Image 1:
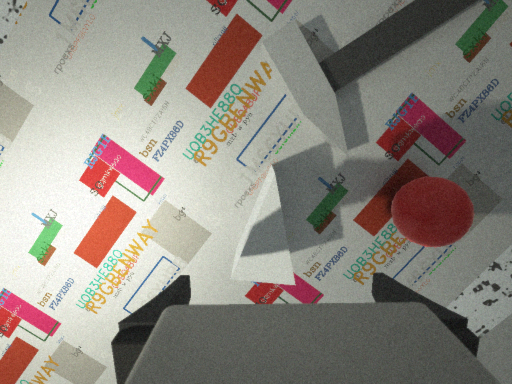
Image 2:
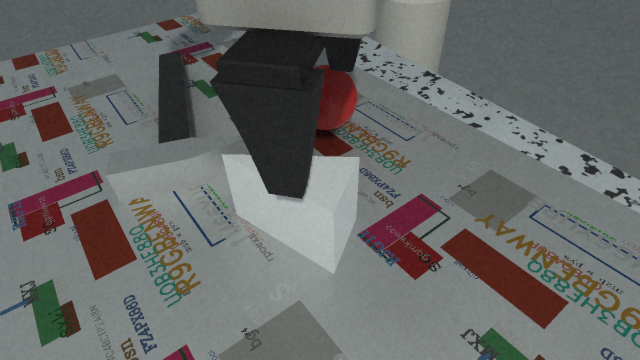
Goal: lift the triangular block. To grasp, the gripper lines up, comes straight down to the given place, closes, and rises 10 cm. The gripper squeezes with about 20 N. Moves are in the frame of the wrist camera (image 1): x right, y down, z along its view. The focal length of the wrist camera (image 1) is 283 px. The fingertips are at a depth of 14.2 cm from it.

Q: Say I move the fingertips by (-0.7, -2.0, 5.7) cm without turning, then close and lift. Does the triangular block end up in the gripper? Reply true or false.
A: true
